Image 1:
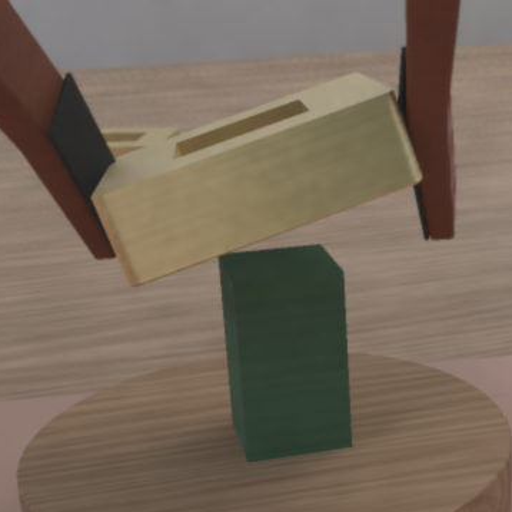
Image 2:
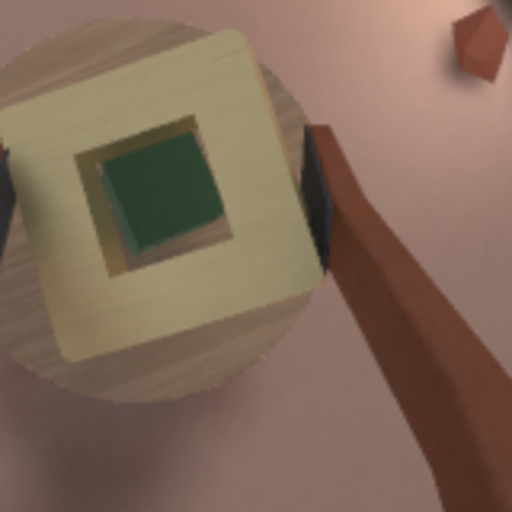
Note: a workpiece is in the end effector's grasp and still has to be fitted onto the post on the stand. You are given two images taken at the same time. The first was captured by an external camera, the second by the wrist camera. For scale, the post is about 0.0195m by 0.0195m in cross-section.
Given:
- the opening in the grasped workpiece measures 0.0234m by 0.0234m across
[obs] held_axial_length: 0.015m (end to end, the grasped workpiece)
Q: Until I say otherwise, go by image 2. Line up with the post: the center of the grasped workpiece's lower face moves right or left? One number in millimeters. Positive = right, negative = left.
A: -0.2

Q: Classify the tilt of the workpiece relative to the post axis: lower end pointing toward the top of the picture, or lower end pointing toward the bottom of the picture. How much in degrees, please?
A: up, 1 deg

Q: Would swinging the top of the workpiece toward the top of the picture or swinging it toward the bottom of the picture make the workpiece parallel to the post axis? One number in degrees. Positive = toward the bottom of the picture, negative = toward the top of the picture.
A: -1

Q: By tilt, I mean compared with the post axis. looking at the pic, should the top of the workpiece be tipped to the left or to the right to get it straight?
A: right

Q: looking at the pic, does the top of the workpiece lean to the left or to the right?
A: left

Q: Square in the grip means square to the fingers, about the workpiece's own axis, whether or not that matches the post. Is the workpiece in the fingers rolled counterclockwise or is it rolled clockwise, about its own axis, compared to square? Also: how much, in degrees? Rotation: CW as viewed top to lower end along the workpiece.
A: counterclockwise, 17 deg

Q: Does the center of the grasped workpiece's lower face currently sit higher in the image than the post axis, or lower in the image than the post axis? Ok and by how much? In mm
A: lower, 4.1 mm

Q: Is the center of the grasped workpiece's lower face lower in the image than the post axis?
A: yes

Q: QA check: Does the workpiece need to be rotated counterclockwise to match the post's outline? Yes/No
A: Yes

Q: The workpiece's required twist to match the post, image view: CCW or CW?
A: CCW
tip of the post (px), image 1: (279, 262)
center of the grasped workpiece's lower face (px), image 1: (270, 208)
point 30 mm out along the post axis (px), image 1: (267, 94)
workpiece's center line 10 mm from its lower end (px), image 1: (249, 153)
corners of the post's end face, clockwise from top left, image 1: (217, 254), (320, 243), (343, 271), (232, 283)
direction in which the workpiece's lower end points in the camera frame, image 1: [0.31, 0.89, 0.32]
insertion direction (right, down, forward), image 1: [0.02, 0.94, 0.34]
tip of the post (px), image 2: (165, 186)
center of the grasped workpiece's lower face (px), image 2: (170, 201)
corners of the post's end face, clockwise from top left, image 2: (101, 161), (189, 124), (228, 211), (139, 249)
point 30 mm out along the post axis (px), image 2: (177, 168)
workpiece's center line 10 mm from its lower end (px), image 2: (157, 198)
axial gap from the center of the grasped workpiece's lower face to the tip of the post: 11.0 mm
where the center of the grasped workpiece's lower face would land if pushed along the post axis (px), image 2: (165, 207)
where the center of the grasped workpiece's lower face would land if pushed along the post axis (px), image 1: (274, 269)

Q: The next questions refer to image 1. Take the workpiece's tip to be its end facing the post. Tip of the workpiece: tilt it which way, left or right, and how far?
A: 17° to the left

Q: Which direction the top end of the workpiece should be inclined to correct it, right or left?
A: It should be inclined to the right.

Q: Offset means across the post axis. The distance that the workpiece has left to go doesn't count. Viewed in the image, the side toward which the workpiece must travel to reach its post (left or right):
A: Right

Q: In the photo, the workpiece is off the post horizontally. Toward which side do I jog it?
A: The right side
